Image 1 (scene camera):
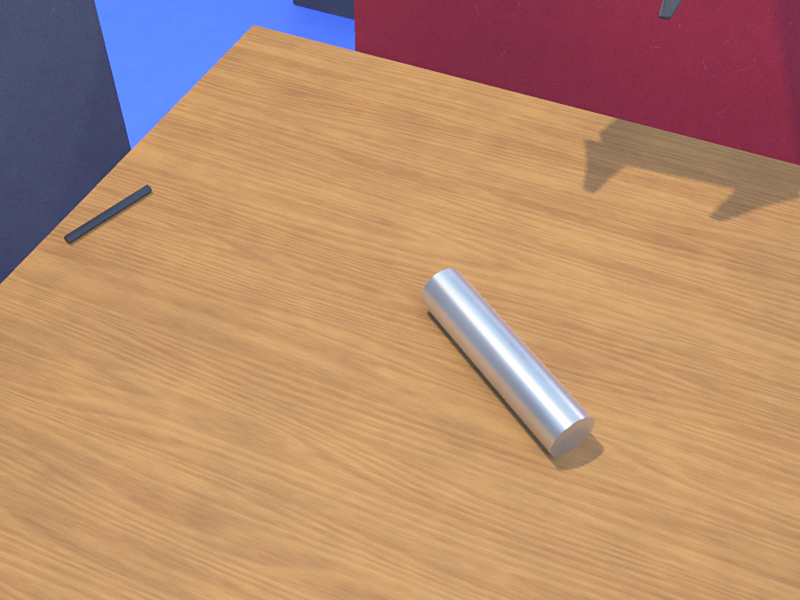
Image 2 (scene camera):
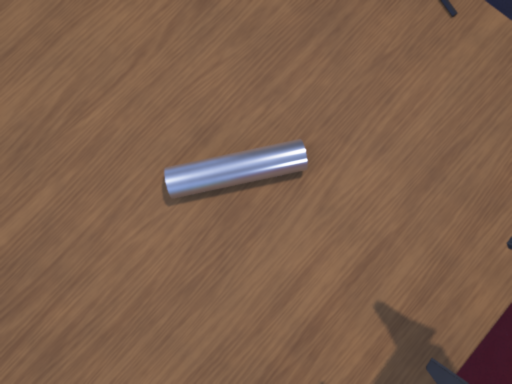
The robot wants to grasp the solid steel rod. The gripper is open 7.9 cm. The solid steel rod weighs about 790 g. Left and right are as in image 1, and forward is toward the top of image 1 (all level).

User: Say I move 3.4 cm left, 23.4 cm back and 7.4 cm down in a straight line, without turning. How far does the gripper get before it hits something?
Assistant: All the way
